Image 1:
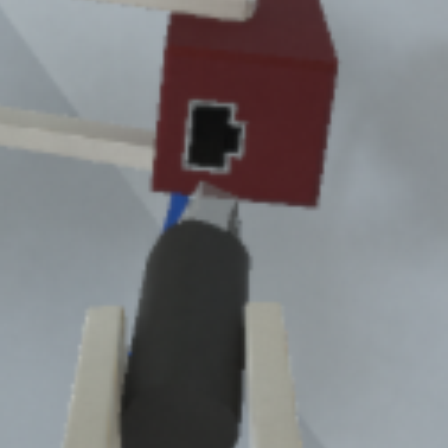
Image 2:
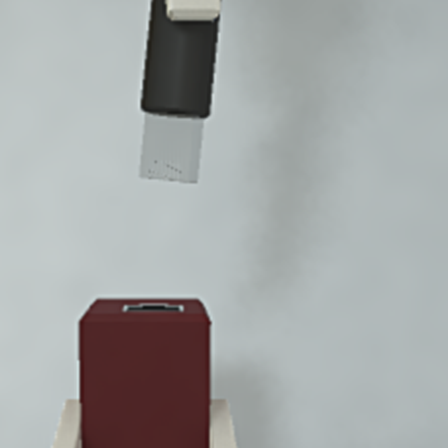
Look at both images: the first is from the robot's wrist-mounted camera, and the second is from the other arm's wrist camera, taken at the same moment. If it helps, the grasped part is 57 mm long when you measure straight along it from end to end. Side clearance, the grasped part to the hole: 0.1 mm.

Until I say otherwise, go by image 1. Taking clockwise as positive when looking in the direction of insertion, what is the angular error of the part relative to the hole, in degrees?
22°

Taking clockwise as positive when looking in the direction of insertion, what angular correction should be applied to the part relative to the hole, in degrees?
-22°

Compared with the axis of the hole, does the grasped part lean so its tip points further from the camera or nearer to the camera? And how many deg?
5° nearer

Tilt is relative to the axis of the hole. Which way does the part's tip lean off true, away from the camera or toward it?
Toward

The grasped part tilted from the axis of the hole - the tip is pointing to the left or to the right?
right

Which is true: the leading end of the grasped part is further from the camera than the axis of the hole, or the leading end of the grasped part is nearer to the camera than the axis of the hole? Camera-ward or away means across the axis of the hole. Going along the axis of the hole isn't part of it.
further

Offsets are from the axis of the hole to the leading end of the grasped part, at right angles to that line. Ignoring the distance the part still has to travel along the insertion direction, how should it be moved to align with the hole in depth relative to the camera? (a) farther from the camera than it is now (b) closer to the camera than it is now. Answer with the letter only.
b

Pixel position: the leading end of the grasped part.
[203, 216]

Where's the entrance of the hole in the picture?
[209, 136]

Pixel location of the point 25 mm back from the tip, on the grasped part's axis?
[193, 298]

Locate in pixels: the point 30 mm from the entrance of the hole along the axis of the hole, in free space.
[207, 199]

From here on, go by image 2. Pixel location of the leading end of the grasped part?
[168, 180]

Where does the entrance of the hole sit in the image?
[153, 308]

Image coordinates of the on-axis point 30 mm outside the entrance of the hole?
[153, 175]

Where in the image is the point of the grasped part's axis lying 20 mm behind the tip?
[177, 92]

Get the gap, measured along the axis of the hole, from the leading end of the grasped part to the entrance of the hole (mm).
29

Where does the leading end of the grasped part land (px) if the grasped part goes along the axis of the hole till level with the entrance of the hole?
[168, 308]

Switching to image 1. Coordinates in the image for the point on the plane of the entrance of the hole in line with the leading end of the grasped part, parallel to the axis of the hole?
[206, 153]

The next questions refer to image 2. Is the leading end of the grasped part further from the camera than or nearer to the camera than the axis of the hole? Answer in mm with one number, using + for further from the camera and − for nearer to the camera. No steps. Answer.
0
